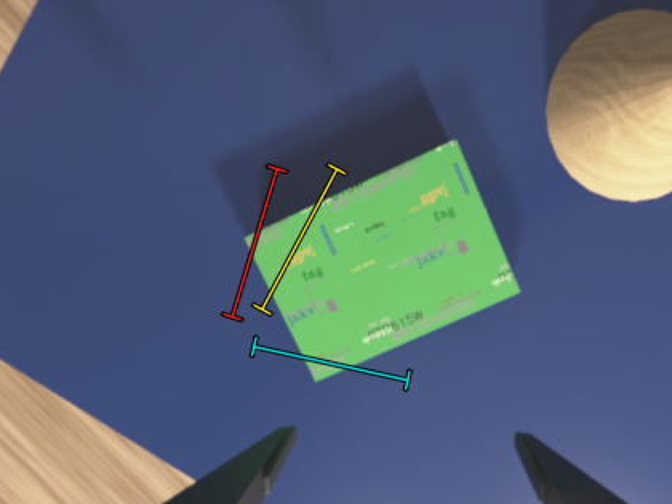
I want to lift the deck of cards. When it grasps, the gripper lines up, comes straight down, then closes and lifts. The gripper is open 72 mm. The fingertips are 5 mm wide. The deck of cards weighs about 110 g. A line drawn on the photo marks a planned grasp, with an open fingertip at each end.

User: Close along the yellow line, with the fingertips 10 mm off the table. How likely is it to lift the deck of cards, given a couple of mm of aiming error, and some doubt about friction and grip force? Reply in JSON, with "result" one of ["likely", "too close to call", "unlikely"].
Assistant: {"result": "unlikely"}
